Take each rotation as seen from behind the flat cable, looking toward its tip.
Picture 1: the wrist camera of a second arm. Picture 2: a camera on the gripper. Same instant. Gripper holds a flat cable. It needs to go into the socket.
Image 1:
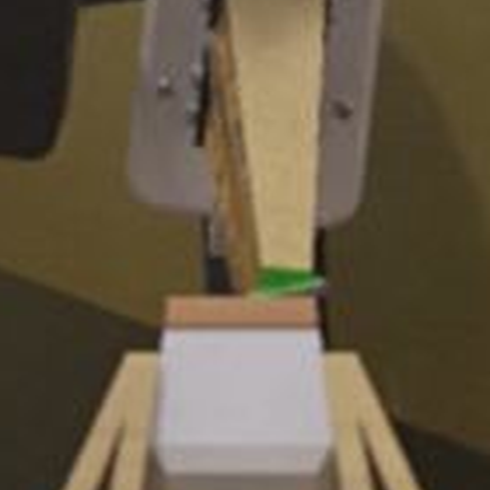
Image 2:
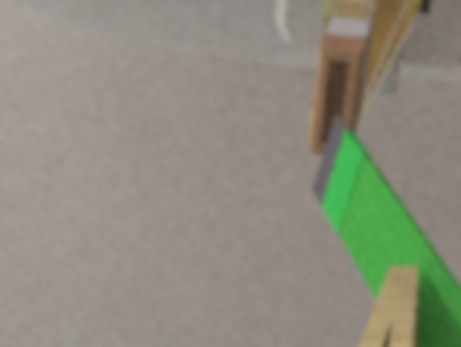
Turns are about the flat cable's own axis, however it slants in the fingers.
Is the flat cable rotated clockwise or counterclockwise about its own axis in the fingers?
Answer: clockwise
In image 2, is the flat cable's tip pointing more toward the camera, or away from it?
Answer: away
